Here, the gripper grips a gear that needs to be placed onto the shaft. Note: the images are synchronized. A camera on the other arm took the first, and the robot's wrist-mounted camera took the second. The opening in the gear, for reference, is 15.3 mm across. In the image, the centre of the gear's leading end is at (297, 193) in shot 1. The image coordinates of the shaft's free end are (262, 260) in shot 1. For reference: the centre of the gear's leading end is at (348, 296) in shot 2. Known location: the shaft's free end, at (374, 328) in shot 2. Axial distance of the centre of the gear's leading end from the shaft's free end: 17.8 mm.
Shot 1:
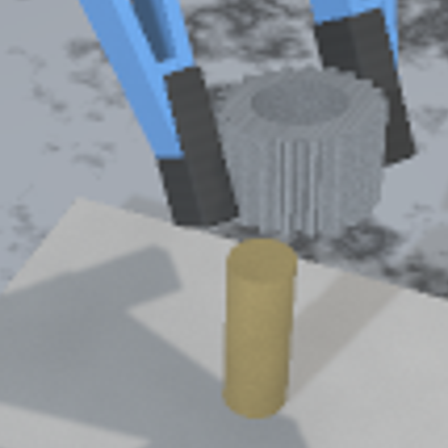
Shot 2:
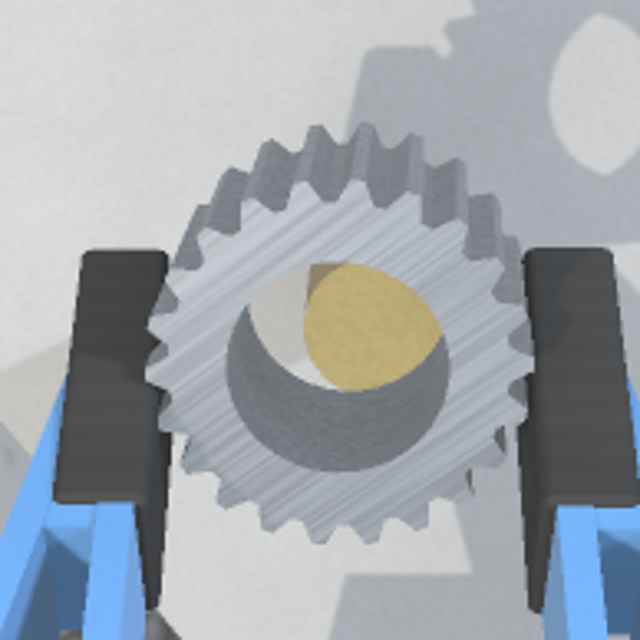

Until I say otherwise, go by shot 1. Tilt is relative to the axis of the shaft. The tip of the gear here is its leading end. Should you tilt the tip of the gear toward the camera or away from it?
away

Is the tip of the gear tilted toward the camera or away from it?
toward

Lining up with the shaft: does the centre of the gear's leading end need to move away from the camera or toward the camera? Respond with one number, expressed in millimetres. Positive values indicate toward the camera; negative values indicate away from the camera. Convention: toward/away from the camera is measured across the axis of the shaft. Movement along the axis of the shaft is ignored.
-3.8

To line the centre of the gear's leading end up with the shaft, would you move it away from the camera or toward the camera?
away

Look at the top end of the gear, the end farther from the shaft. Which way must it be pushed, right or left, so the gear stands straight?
Right
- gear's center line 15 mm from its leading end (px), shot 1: (299, 108)
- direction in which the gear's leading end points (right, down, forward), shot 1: [0.08, 0.79, 0.60]
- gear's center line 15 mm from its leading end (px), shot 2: (337, 364)
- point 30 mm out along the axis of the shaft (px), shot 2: (379, 411)
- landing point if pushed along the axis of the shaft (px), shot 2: (348, 258)
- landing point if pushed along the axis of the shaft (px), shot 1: (291, 276)

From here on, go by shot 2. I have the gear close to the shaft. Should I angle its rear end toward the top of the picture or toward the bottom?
Top
